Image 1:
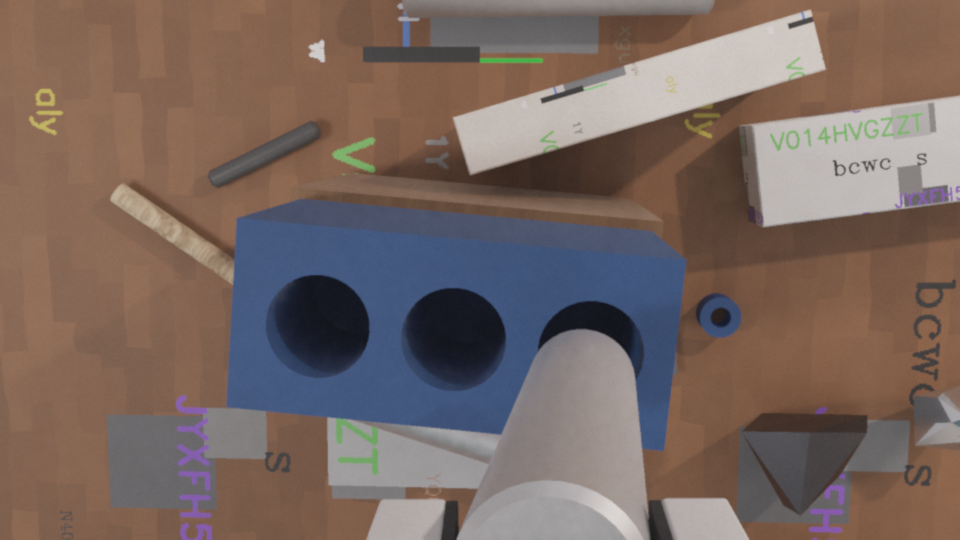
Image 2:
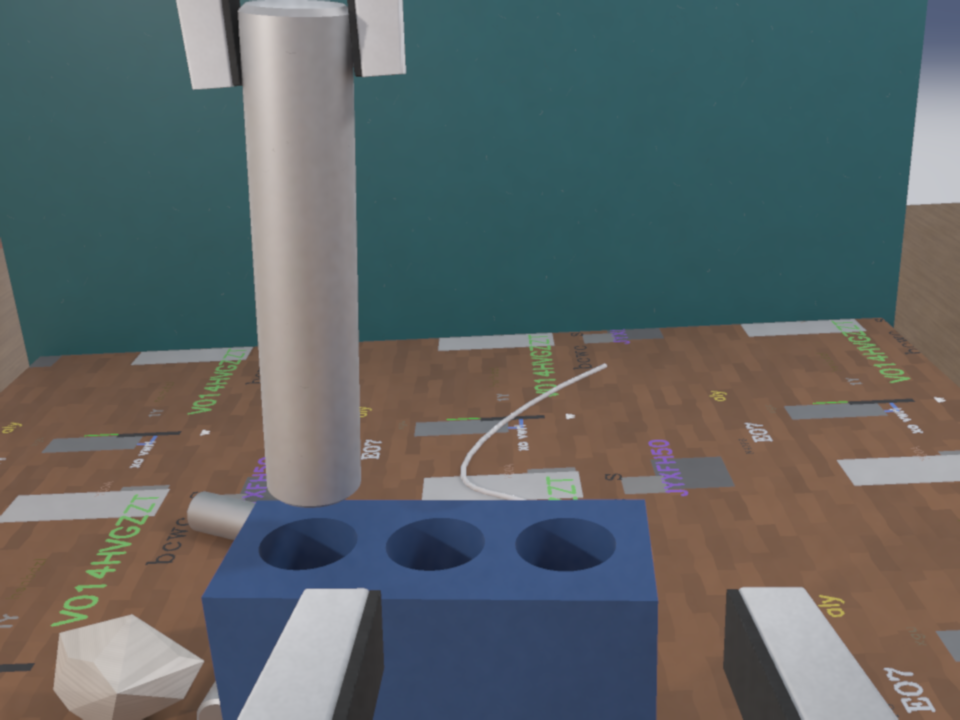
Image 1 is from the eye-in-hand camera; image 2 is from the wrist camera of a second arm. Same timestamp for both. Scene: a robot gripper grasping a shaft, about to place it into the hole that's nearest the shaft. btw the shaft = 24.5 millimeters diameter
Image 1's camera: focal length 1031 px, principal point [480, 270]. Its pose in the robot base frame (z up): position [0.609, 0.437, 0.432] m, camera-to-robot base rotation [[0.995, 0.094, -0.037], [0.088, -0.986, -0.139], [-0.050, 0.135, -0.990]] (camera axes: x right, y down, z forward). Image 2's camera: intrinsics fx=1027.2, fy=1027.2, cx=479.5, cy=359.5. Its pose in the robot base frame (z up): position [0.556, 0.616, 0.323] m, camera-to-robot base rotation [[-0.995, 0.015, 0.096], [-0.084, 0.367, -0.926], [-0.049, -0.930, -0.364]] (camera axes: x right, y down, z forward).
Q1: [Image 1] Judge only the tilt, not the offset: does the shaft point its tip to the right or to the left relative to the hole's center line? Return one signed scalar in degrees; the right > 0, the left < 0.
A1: +5
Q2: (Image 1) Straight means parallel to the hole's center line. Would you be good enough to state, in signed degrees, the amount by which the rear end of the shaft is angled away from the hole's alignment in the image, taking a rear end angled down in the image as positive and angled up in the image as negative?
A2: -2°
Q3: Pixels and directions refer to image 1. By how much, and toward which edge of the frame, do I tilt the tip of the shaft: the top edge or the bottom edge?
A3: 2° toward the top edge
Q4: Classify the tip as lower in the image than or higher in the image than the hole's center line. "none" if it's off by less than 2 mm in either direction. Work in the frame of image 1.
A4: Lower
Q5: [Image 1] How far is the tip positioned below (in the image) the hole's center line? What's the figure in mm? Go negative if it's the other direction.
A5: +3
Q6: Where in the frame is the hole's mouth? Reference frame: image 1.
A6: [590, 353]
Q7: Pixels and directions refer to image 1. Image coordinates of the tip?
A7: [582, 380]
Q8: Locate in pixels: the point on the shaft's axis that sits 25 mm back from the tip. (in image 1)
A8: [578, 404]
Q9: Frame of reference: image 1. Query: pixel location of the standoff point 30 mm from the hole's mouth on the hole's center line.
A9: [598, 382]
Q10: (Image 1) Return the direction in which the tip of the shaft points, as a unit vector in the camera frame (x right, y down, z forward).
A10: [0.13, -0.09, 0.99]
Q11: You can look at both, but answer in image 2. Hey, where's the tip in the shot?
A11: [314, 486]
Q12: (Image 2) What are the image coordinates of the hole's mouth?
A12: [308, 542]
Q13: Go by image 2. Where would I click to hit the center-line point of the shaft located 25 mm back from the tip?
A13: [311, 401]
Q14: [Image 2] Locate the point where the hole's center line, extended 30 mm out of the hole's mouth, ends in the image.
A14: [295, 441]
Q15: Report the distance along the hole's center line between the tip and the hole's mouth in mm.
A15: 15 mm
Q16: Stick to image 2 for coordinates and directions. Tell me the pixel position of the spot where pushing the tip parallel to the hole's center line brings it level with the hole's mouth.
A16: [320, 536]
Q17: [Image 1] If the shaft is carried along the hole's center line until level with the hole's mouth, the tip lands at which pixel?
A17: [579, 365]
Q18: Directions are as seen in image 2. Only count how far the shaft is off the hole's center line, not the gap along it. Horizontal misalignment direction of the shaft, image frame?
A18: right
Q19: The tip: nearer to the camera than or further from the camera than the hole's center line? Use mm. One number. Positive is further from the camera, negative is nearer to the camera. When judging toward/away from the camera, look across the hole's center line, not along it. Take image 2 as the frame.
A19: +3
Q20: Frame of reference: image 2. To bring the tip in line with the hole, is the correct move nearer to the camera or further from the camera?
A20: Nearer
